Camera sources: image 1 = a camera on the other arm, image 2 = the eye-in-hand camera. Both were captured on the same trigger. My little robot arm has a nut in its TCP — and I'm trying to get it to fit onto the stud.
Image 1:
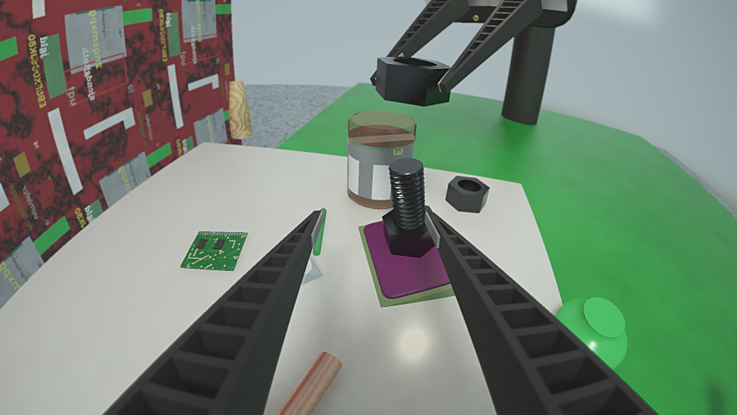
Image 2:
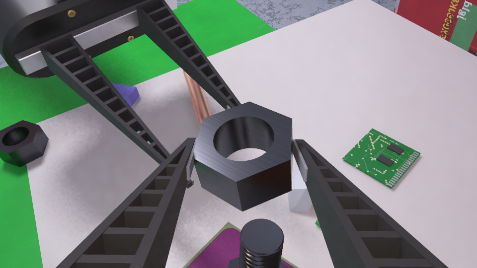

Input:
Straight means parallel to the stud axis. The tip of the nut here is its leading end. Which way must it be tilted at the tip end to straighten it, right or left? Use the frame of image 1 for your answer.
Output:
right

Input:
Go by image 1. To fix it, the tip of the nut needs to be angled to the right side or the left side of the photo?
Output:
It needs to be angled to the right side.

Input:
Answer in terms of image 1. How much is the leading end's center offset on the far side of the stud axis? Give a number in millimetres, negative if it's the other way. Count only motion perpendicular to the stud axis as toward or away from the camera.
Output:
-4

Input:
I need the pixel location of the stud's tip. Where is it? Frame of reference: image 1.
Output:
(405, 165)

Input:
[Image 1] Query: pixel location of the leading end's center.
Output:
(411, 95)

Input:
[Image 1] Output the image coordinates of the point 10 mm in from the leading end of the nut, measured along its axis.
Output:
(413, 76)

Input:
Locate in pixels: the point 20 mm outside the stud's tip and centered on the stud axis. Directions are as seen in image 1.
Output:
(403, 131)

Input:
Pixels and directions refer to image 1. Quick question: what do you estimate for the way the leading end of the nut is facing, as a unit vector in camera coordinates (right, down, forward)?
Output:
[-0.05, 0.82, 0.57]

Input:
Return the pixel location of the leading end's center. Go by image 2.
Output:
(248, 168)

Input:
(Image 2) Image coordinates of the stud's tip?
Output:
(262, 235)

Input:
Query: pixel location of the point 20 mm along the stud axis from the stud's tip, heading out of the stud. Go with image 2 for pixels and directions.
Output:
(264, 205)

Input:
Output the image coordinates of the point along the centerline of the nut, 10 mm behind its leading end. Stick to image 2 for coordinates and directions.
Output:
(245, 151)

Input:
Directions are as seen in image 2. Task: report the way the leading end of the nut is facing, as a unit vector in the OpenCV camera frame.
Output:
[0.12, 0.69, 0.71]

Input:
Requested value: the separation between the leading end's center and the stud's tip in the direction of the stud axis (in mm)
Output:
41

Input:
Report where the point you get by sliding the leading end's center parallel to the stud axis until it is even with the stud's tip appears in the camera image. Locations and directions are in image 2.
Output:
(245, 235)

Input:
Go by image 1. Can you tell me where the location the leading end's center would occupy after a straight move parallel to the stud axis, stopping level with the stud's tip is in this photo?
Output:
(416, 168)
